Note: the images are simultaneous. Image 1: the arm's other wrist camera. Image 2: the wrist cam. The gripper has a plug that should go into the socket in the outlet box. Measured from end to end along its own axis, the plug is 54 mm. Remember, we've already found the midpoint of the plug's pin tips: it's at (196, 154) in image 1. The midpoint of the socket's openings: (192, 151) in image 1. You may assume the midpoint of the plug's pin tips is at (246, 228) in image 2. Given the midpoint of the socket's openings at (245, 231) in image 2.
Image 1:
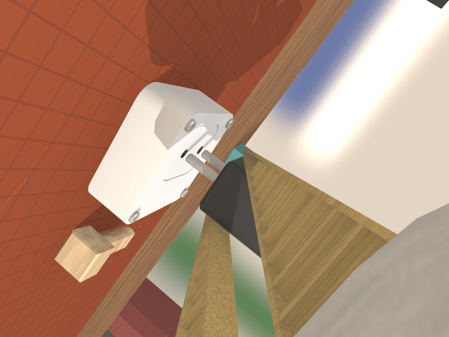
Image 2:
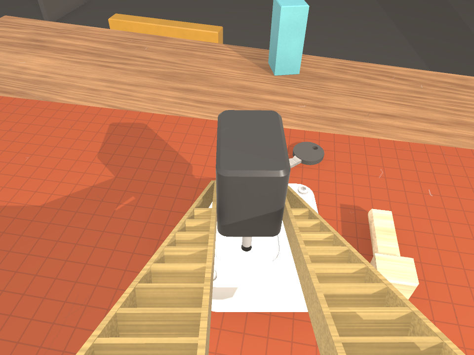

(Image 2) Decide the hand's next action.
It's lined up and straight, so slide it straight in.
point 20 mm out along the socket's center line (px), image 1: (225, 177)
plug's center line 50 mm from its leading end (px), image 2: (251, 146)
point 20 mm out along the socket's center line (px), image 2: (247, 202)
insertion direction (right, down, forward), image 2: [-0.02, 0.72, 0.69]
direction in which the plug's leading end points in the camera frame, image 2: [-0.02, 0.72, 0.69]
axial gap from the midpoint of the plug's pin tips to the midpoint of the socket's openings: 2 mm
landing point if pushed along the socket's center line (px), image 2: (245, 231)
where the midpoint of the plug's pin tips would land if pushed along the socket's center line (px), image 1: (192, 151)
